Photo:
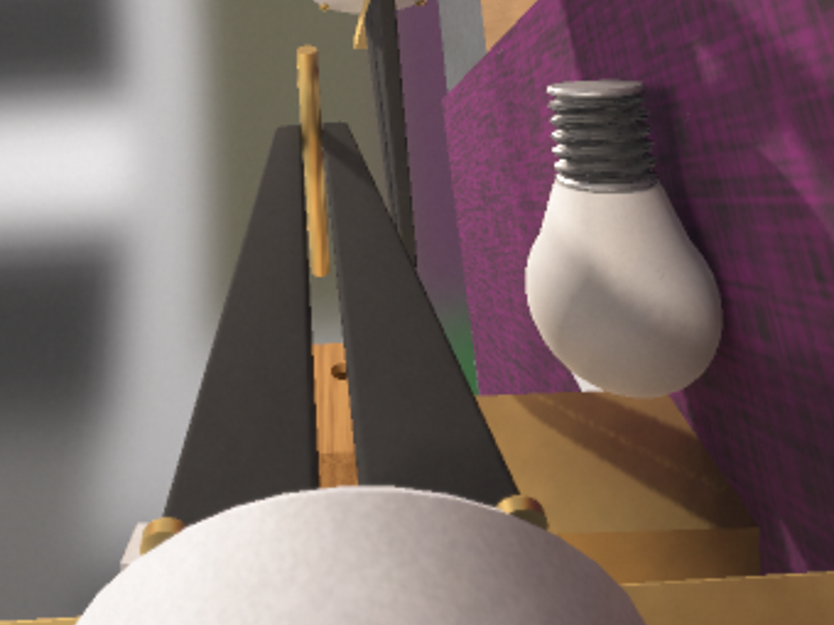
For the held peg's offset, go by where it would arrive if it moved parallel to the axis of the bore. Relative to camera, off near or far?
Near
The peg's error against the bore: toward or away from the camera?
Toward
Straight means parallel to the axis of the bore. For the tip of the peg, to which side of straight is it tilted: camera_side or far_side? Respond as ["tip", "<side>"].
["tip", "far_side"]
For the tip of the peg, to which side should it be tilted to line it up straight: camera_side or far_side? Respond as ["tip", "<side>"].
["tip", "camera_side"]
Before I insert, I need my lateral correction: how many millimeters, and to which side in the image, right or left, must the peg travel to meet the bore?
4 mm, right
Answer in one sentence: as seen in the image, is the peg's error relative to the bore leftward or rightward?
Its error is leftward.
